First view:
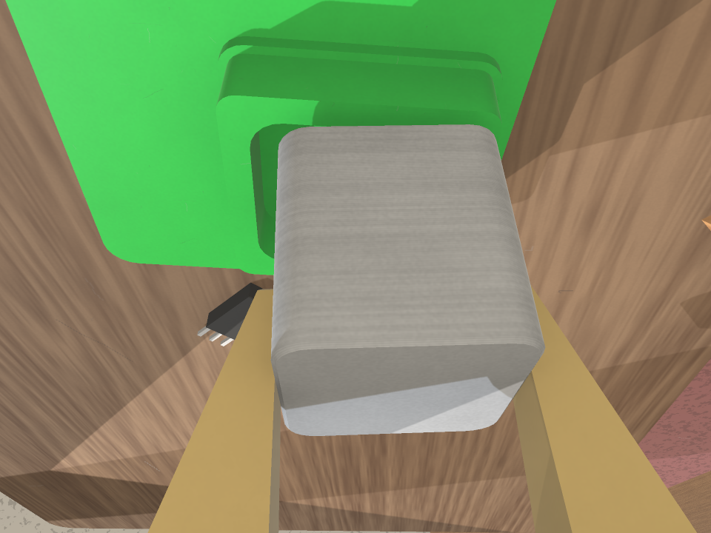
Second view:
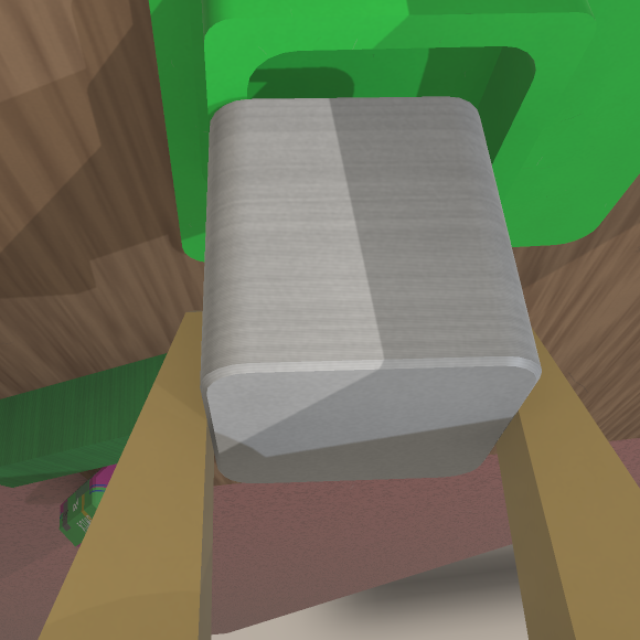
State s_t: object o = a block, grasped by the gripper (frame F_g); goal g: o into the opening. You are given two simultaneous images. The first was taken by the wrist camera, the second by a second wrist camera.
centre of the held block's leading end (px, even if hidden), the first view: x=382, y=195
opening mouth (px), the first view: x=352, y=205
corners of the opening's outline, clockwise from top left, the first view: x=247, y=121, x=469, y=135, x=432, y=270, x=259, y=260
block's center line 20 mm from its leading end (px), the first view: x=389, y=270
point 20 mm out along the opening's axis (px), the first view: x=350, y=272
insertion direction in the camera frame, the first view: [0.02, -0.79, 0.62]
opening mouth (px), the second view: x=377, y=147
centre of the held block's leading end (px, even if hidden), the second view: x=338, y=186
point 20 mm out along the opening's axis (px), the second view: x=395, y=243
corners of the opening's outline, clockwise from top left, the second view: x=247, y=51, x=550, y=45, x=468, y=213, x=245, y=224
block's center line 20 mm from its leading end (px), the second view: x=347, y=277
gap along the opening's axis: 3 mm
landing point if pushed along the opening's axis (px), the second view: x=336, y=172
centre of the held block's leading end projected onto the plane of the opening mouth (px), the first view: x=382, y=185
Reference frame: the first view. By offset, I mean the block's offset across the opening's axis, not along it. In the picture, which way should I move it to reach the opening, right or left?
left
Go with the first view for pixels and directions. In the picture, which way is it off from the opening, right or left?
right
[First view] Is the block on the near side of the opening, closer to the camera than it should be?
Yes
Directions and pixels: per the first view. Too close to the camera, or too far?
Too close.
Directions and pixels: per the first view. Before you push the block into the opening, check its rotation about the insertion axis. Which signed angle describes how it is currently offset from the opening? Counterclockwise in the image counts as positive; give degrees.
+2°
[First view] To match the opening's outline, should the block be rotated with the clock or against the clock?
with
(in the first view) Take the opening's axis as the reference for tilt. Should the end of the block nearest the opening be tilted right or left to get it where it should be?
right
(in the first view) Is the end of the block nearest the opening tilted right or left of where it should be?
left
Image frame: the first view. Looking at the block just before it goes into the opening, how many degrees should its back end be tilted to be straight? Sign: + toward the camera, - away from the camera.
+5°
